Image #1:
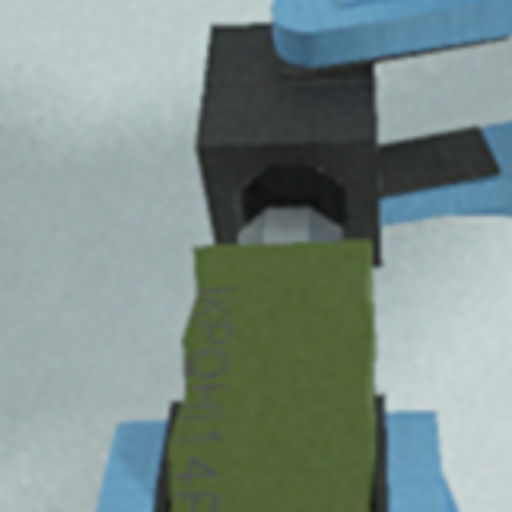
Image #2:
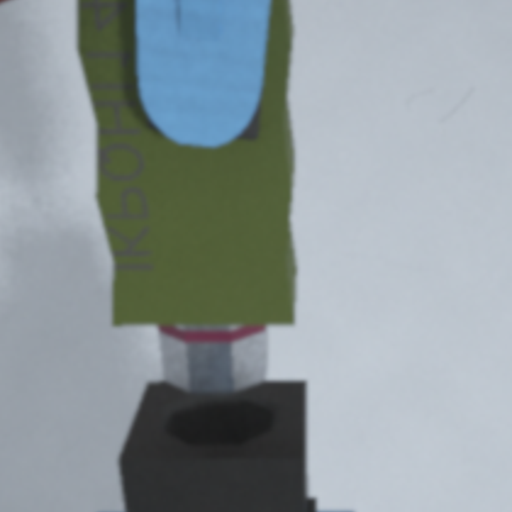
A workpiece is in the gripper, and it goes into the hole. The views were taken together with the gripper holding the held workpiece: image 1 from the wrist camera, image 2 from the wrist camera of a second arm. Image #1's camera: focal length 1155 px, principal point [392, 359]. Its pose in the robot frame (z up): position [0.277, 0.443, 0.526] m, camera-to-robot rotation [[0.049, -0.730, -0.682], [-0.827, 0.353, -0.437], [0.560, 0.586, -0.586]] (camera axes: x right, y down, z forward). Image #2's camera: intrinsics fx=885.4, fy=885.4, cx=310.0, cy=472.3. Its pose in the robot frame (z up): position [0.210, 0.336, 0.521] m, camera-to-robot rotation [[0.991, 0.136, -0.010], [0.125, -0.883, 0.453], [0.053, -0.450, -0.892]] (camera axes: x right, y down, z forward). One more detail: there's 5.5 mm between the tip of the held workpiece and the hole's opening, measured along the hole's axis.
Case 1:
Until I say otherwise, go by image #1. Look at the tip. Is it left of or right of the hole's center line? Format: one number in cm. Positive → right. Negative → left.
0.00
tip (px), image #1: [292, 243]
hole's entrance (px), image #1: [293, 210]
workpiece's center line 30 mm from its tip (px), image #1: [283, 461]
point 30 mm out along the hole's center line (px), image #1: [285, 416]
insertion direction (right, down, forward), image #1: [-0.03, -0.77, 0.64]
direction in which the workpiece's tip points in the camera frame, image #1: [-0.03, -0.76, 0.64]
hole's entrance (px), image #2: [220, 416]
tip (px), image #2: [217, 372]
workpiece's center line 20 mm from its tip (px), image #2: [205, 192]
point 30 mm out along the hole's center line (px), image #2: [201, 146]
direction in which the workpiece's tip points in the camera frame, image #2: [0.01, 0.86, 0.51]
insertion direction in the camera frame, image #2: [0.01, 0.86, 0.51]
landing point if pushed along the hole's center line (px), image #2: [220, 416]
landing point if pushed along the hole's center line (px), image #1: [293, 210]
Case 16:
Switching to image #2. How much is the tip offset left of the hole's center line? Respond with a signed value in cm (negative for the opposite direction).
0.00
